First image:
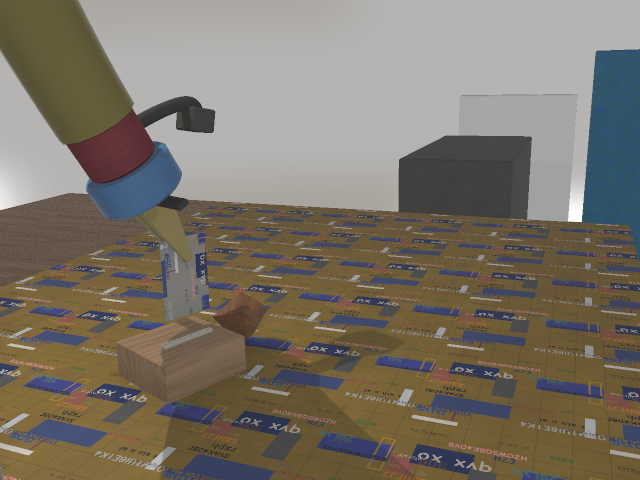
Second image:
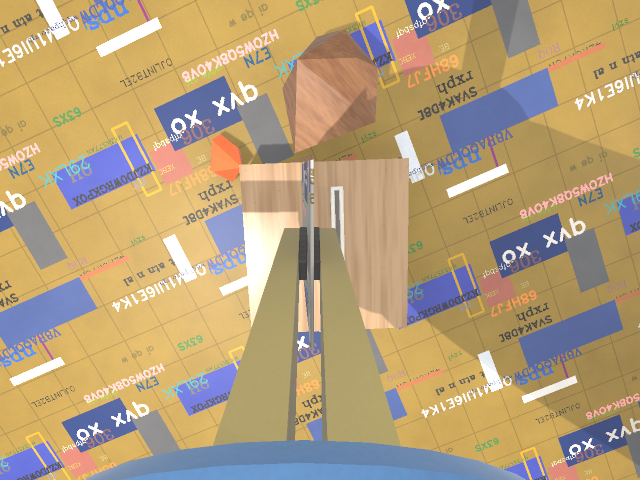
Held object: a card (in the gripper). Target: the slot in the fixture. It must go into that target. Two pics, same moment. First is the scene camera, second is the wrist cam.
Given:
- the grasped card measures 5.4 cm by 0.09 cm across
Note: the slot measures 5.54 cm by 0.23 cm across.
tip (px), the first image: (187, 315)
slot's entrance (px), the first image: (187, 336)
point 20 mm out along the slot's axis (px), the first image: (185, 318)
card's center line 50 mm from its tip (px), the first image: (184, 270)
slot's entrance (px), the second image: (338, 241)
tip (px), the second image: (303, 219)
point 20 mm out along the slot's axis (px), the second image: (341, 249)
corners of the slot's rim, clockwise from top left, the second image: (334, 190), (339, 190), (341, 290), (337, 290)
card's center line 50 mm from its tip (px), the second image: (307, 236)
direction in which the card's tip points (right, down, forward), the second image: [-0.05, -0.20, 0.98]
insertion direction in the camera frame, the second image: [-0.02, -0.20, 0.98]
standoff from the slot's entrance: 14 mm
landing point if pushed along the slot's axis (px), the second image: (303, 215)
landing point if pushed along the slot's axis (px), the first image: (189, 327)

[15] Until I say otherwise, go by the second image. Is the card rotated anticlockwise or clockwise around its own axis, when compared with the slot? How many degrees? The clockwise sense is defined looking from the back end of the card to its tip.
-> clockwise, 2°

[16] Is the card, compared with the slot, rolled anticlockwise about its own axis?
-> no

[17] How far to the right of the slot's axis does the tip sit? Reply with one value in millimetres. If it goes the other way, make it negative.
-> -19

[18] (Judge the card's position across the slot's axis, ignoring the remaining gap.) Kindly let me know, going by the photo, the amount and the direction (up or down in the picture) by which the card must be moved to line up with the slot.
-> Down, 14 mm

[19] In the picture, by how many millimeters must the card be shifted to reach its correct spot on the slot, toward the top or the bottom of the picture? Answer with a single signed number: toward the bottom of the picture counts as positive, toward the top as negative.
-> +14 mm

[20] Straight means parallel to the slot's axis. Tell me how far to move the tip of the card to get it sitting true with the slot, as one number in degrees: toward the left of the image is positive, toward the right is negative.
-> -2°

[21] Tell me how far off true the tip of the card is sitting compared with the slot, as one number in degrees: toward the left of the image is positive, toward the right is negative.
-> 2°
